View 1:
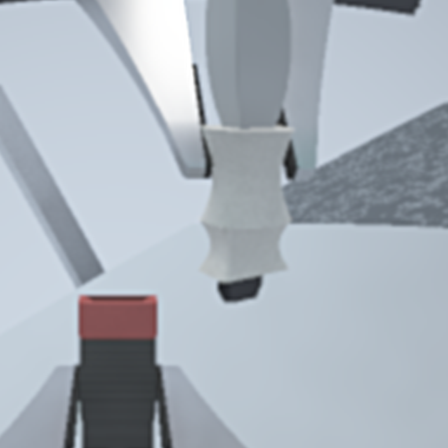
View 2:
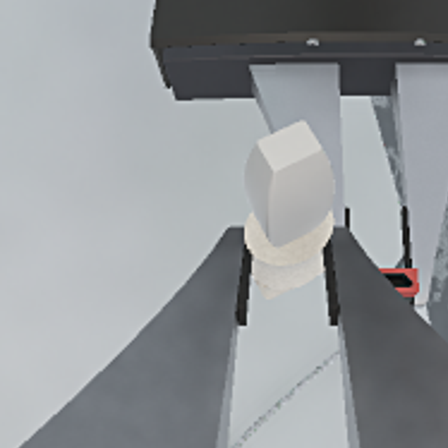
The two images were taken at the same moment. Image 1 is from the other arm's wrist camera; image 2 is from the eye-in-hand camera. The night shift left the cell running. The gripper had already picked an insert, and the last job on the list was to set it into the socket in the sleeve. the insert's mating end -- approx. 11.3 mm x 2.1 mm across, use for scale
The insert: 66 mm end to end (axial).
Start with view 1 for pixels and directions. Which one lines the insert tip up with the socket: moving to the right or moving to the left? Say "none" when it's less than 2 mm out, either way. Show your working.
Tip at (242,299), socket at (117,298)
Gap along the axis ≈ 0.4 mm
Pushed straight in, it lands at (242,301)
Its miss has a component of 125.1 px to the right
Scale that way ≈ 5.12 px/mm
Offset = 125.1 / 5.12 = 24.4 mm
So: left

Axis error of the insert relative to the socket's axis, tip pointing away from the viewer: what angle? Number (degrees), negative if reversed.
5

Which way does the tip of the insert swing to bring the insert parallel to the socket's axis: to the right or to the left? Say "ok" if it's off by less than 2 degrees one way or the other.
ok

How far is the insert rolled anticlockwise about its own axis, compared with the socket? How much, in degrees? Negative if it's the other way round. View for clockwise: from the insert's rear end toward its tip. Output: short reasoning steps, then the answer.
Across its tip, its midline runs from (226,303) to (258,295)
Matched to the socket, that would run from (222,299) to (262,299)
So it's rolled about 28° anticlockwise
So: 28
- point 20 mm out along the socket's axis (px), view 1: (117,196)
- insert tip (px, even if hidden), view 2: (288,276)
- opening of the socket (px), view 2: (387,280)
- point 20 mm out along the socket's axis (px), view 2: (399,261)
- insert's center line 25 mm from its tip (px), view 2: (289,241)
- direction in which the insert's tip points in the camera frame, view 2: [0.01, 0.37, 0.93]
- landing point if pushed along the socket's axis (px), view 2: (288,276)
